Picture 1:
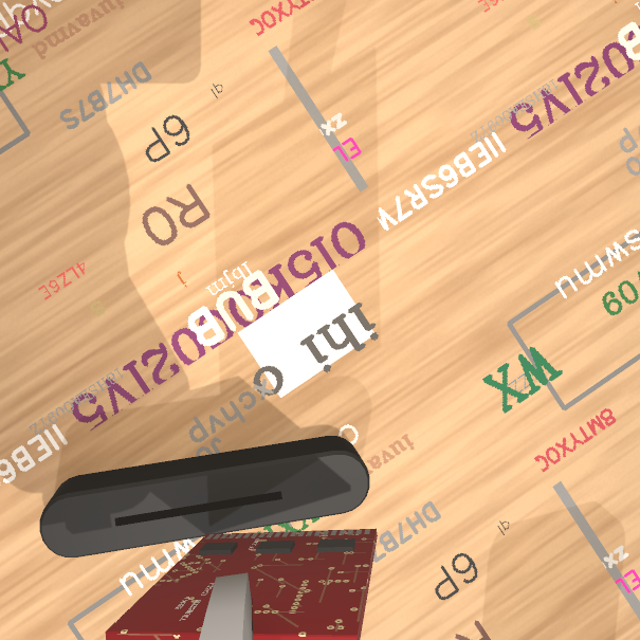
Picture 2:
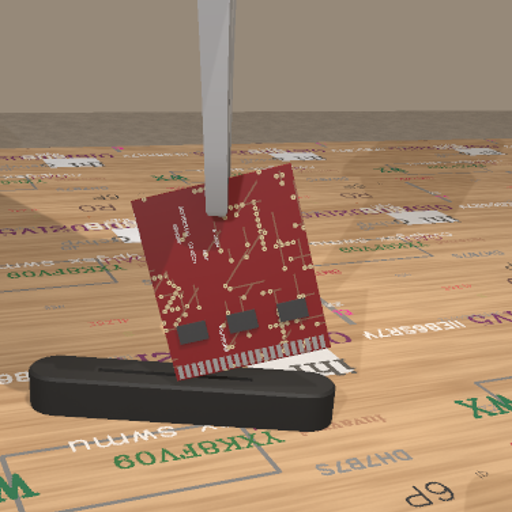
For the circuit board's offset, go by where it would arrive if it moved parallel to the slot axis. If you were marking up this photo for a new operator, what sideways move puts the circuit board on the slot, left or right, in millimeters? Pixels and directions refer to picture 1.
Left, 22.6 mm
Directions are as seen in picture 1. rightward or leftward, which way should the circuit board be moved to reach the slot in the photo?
leftward
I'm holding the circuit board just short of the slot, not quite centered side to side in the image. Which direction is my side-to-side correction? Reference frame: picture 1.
Leftward.
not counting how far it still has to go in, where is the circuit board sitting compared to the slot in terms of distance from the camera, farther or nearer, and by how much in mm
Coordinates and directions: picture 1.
farther, 4.4 mm
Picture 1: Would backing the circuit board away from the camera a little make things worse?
Yes
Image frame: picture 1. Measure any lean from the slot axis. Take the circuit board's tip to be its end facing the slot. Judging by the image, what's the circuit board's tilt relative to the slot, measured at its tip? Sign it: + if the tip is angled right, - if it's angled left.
17.9°
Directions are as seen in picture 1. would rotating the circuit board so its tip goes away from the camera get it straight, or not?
no
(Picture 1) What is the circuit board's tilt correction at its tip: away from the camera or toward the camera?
The tip needs 11.9° toward the camera.
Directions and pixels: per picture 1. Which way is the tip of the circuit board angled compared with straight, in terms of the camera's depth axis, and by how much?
Away from the camera, 11.9°
